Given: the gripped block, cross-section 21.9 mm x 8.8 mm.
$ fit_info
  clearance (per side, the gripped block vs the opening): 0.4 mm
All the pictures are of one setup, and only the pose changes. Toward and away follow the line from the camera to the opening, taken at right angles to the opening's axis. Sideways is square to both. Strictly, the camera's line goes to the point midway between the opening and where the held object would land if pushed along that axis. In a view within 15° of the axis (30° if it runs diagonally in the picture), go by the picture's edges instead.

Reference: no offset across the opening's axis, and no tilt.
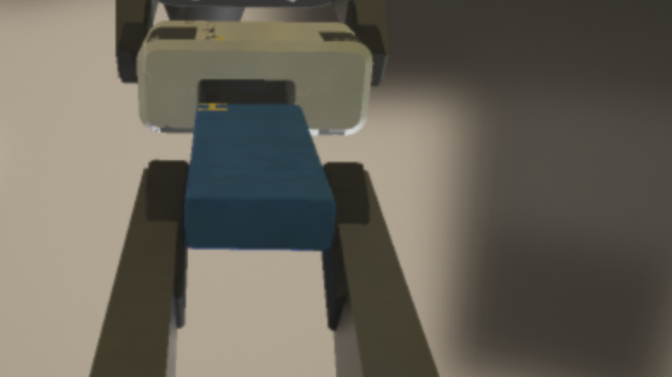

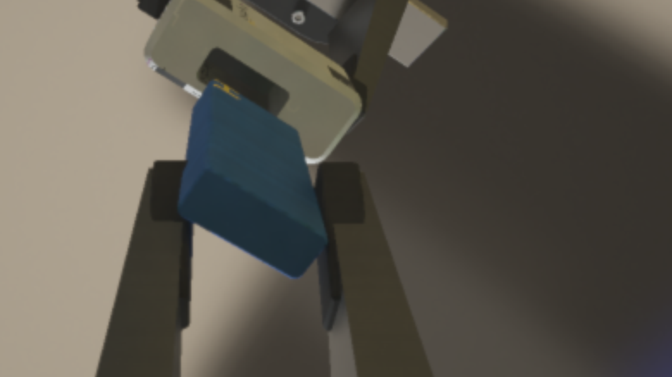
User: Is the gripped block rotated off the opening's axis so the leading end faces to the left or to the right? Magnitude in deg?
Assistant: 0°
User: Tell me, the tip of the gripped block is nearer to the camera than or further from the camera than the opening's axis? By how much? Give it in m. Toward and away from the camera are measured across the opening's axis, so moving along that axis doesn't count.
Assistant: 0.000 m
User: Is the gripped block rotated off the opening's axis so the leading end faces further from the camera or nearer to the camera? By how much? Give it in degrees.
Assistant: 0°
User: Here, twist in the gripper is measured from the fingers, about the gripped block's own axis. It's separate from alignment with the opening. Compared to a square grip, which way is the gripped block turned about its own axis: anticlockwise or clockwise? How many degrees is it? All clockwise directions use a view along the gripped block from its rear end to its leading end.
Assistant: 32° clockwise
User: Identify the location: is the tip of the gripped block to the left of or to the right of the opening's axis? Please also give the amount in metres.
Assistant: 0.000 m
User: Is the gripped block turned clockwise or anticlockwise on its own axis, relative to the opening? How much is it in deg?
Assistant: 0°
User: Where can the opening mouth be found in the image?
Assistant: [243, 86]
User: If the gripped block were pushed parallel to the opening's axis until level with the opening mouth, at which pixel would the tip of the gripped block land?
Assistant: [243, 85]

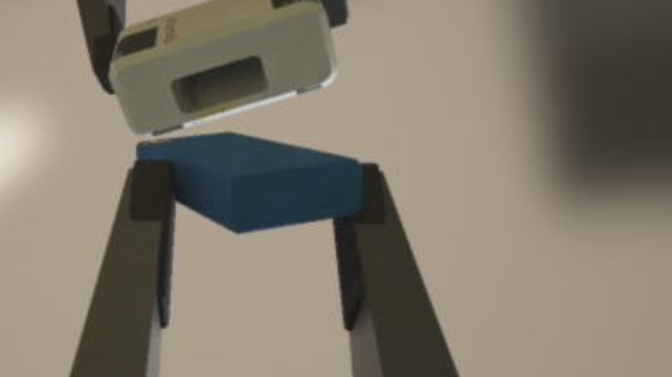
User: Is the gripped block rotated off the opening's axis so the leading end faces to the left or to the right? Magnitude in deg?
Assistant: 21° left
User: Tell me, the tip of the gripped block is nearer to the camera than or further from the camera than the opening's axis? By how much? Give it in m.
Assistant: 0.003 m further
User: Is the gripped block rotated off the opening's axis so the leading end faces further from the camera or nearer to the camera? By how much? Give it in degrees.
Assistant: 20° further
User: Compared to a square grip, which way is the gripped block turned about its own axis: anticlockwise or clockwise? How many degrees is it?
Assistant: 4° anticlockwise
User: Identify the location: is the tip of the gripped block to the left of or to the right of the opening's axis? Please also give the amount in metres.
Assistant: 0.008 m left
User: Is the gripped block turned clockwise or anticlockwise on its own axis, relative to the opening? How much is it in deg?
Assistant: 18° clockwise
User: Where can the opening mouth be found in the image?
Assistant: [219, 85]
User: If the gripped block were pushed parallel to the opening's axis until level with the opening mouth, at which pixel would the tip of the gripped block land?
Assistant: [188, 99]

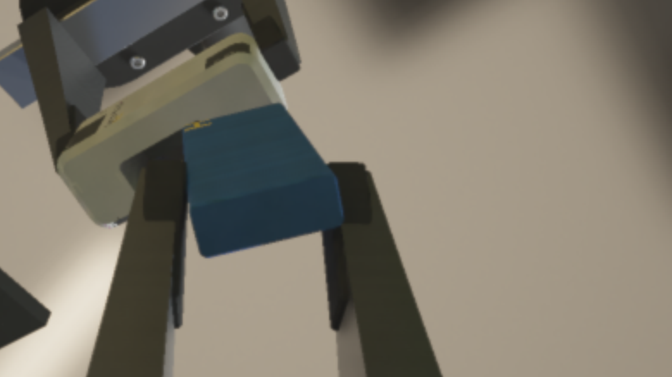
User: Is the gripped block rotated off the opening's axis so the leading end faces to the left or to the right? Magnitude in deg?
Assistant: 5° left
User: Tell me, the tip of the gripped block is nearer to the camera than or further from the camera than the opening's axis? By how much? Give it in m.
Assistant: 0.012 m nearer
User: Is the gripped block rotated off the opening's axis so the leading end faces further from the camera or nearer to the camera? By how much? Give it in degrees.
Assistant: 4° further
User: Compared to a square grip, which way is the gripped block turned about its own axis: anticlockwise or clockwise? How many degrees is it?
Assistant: 14° anticlockwise
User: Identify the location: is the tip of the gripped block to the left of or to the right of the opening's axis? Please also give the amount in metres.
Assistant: 0.014 m right
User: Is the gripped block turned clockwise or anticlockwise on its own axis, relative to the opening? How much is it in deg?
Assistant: 17° clockwise
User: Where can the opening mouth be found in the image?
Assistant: [169, 159]
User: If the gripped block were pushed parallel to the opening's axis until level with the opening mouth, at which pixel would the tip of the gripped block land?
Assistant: [235, 117]

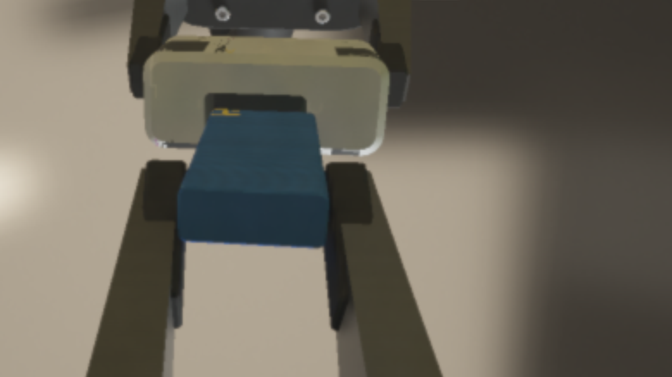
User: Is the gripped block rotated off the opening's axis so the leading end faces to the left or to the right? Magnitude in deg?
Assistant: 0°
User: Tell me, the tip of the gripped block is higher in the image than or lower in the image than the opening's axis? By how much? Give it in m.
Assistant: 0.001 m lower
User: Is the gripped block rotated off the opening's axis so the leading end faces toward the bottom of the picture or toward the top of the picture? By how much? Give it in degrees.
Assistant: 0°
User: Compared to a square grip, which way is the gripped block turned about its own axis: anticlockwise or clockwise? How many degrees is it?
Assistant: 0°
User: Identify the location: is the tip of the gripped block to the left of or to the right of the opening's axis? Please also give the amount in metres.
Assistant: 0.002 m right
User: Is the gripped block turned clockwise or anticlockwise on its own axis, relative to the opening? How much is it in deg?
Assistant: 0°
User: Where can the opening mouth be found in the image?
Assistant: [254, 115]
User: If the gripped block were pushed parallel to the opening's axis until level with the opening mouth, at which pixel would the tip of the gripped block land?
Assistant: [263, 118]

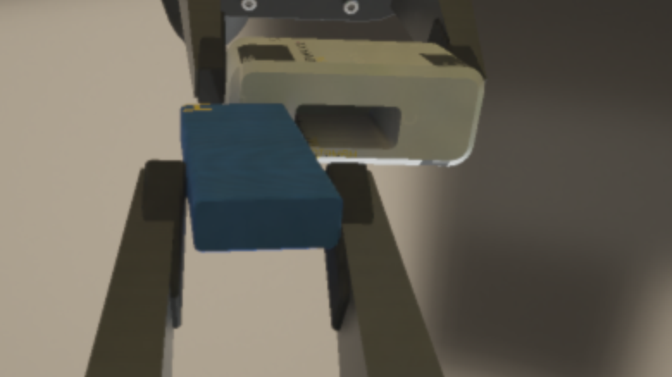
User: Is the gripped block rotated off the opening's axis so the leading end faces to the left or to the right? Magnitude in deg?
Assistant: 3° left
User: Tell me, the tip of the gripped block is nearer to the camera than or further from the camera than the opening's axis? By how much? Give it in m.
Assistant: 0.011 m nearer
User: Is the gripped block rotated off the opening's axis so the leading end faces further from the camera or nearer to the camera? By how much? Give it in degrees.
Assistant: 2° nearer
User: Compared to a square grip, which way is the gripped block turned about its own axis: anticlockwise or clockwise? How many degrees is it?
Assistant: 0°
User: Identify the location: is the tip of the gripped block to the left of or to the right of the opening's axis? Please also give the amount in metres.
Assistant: 0.022 m left
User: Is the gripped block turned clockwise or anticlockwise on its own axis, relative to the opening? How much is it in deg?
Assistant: 2° anticlockwise
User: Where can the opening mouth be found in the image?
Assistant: [347, 127]
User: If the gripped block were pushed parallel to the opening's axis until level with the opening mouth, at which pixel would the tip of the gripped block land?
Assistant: [231, 119]
